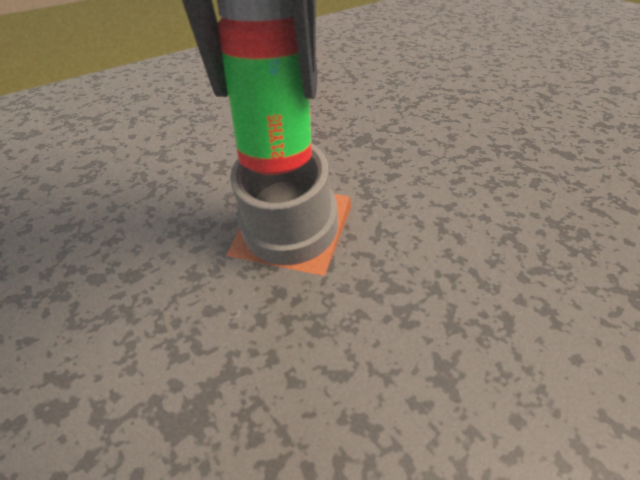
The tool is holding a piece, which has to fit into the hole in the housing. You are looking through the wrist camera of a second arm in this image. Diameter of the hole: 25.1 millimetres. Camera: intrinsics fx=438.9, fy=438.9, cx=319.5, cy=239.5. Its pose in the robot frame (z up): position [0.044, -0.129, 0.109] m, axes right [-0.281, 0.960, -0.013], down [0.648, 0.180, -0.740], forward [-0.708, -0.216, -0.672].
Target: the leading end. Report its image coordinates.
[275, 159]
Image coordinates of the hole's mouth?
[278, 170]
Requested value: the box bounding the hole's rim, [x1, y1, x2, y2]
[240, 143, 317, 199]
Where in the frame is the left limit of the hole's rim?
[240, 178]
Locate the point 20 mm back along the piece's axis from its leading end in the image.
[269, 97]
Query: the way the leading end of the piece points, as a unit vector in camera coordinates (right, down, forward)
[0.02, 0.79, 0.61]
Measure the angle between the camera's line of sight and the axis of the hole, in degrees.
46
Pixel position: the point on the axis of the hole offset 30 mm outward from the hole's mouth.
[261, 89]
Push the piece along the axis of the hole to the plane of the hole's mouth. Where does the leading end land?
[276, 166]
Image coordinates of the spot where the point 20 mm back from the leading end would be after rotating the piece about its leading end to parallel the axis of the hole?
[264, 107]
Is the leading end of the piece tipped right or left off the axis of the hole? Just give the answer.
Left
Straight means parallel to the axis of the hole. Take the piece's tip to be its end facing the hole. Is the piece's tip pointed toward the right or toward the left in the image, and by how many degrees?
Toward the left, 6°
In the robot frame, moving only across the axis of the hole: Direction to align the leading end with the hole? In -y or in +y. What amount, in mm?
1.2 mm +y
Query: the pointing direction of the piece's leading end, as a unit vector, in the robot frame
[0.07, 0.03, -1.00]
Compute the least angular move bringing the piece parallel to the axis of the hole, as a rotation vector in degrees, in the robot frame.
[-2, 17, 0]
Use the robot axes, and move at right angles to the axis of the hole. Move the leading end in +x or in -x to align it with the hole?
+x
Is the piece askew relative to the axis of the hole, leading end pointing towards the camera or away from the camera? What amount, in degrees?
16° towards
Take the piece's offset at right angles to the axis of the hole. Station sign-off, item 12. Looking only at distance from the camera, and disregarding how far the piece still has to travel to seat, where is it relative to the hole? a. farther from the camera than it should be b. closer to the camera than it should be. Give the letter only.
a
